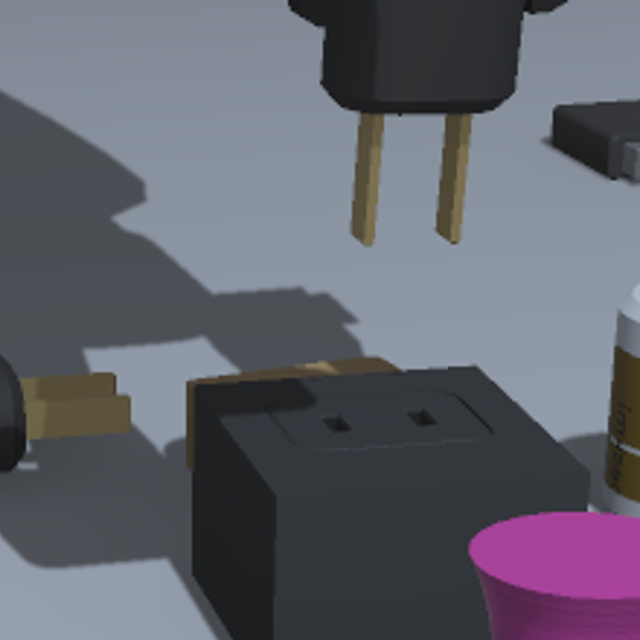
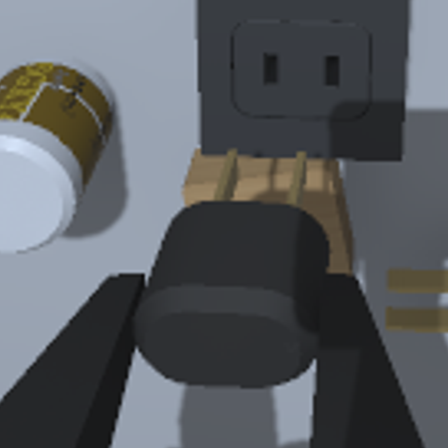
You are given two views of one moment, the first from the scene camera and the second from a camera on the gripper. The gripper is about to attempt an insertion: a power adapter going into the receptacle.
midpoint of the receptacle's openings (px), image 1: (378, 419)
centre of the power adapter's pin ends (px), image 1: (404, 239)
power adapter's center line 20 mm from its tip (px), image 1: (417, 95)
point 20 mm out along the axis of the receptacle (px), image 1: (383, 282)
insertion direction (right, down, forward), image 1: [0.01, 0.89, 0.46]
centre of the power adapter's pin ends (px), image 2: (268, 163)
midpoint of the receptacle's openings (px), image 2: (301, 71)
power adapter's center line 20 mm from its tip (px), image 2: (248, 242)
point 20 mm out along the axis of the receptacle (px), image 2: (292, 129)
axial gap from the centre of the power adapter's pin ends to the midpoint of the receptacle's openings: 25 mm
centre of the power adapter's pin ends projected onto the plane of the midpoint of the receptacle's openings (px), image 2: (281, 88)
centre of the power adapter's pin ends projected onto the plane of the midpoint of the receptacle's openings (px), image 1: (397, 408)

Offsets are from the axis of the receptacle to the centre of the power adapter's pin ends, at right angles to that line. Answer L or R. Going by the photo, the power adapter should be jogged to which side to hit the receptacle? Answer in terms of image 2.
R

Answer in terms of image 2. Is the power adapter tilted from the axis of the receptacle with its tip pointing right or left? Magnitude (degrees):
2.4° right

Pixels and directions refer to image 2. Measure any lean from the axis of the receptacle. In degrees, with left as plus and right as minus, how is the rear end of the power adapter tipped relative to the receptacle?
+2.4°

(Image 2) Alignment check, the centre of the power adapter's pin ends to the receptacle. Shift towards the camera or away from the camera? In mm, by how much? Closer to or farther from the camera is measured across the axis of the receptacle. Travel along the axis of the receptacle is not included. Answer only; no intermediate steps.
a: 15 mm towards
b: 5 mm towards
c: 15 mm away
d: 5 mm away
b

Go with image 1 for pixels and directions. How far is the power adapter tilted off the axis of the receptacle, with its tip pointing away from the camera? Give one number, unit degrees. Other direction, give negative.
-0.5
